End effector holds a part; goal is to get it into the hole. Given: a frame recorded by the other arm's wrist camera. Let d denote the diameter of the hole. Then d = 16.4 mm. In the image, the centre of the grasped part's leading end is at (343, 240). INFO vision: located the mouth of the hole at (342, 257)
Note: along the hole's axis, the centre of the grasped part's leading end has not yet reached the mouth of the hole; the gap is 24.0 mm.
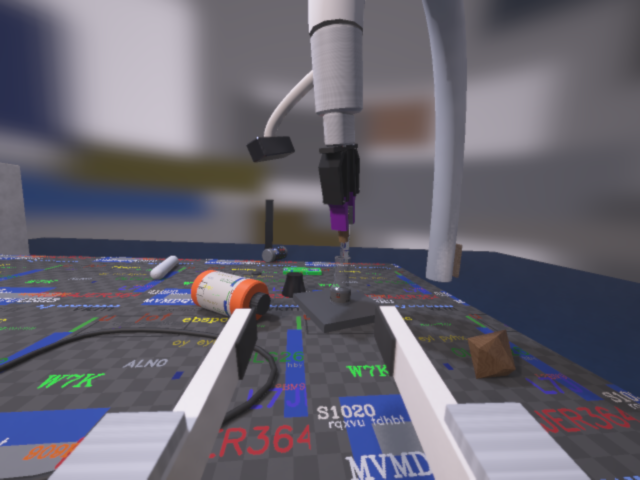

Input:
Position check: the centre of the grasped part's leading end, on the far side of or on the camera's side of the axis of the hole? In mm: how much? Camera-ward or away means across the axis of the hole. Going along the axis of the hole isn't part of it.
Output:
Can't tell exactly from this view: probably between 21.0 mm to the camera's side and 9.0 mm to the far side. I'd look again from closer, or from another side.
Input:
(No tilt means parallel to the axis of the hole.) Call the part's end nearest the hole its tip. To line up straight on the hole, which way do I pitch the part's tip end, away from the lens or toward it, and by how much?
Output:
Toward the lens, 16°
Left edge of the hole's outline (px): (337, 256)
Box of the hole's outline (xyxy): [337, 256, 348, 258]
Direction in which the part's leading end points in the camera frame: [0.07, 0.92, 0.38]
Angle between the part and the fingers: 0 degrees
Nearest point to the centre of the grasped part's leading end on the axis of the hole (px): (343, 240)
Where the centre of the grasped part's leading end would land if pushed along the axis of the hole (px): (342, 257)
